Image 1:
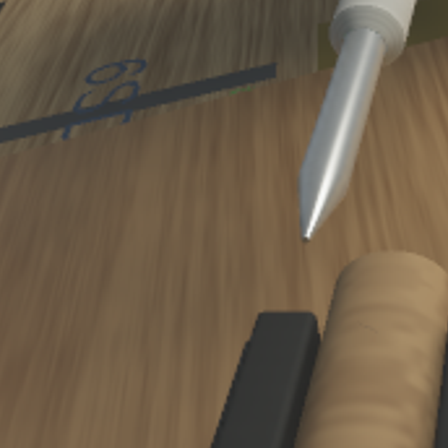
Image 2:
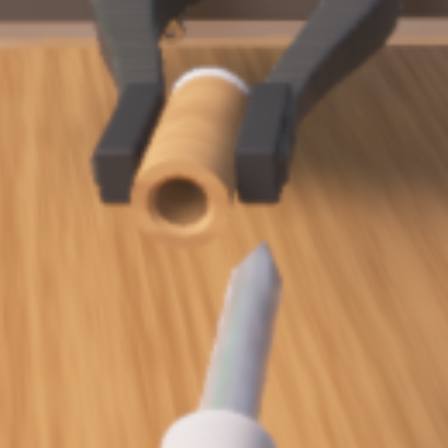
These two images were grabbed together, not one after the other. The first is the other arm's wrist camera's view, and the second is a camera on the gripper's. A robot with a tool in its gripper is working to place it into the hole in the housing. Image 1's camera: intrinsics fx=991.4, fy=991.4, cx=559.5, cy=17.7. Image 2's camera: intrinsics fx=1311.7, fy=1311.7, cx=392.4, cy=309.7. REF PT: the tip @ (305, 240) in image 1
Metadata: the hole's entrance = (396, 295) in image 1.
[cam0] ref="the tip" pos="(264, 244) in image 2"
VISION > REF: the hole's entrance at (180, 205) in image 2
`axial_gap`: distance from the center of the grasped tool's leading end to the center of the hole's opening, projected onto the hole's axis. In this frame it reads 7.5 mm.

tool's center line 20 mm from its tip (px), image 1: (344, 112)
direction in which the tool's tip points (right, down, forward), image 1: [0.00, 0.53, -0.85]
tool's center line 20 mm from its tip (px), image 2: (242, 351)
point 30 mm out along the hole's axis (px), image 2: (128, 359)
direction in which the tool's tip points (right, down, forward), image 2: [0.02, -0.52, 0.85]
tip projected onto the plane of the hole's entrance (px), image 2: (271, 211)
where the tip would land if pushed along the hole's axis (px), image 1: (286, 301)
